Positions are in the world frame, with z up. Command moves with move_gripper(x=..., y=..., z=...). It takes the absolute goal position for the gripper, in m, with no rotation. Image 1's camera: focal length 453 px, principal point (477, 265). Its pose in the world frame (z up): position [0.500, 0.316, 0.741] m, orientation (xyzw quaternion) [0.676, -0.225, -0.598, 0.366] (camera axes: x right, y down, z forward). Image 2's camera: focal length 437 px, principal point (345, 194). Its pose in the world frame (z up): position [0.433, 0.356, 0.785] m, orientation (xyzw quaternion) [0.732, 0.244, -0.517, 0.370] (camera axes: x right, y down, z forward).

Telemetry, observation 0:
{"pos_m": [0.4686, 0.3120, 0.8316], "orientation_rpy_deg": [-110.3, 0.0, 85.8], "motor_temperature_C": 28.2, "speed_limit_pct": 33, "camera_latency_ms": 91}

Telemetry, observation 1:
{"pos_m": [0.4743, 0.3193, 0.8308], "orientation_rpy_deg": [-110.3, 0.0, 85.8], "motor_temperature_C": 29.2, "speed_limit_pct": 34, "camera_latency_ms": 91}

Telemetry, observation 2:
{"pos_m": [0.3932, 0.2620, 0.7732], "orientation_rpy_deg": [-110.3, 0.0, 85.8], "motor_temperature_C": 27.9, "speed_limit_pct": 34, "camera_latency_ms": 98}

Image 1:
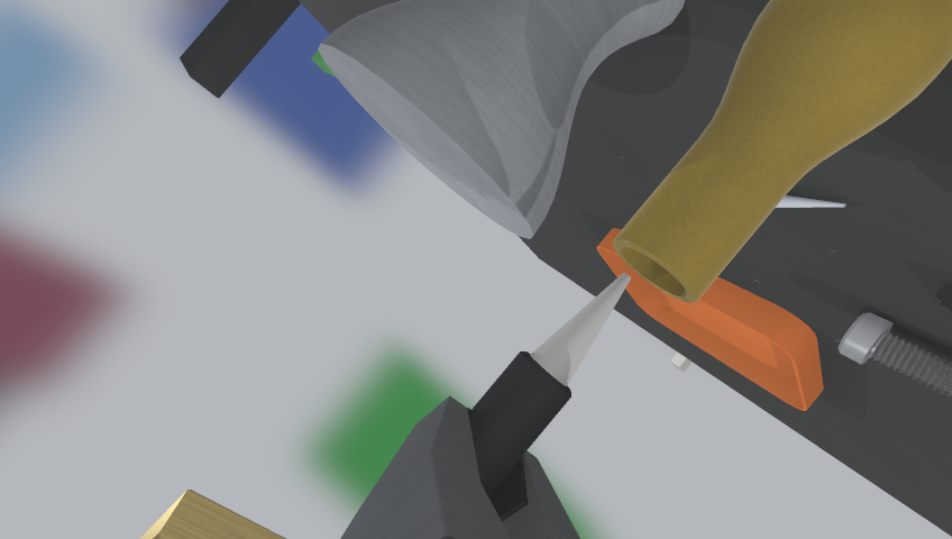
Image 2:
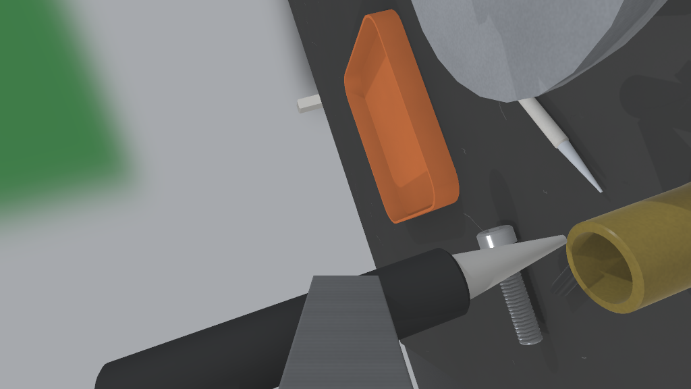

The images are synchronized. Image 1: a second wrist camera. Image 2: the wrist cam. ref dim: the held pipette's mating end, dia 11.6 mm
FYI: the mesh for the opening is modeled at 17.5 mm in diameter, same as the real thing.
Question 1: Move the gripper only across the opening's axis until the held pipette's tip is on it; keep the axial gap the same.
move_gripper(x=0.4031, y=0.2632, z=0.7732)

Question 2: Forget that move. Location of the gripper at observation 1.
[0.4743, 0.3193, 0.8308]

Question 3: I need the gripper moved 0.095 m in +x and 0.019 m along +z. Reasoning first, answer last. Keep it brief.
Now at [0.3932, 0.2620, 0.7732]
Move by [0.0950, 0.0000, 0.0190]
x: 0.3932 + 0.0950 = 0.4882
y: 0.2620 + 0.0000 = 0.2620
z: 0.7732 + 0.0190 = 0.7922
=> move_gripper(x=0.4882, y=0.2620, z=0.7922)
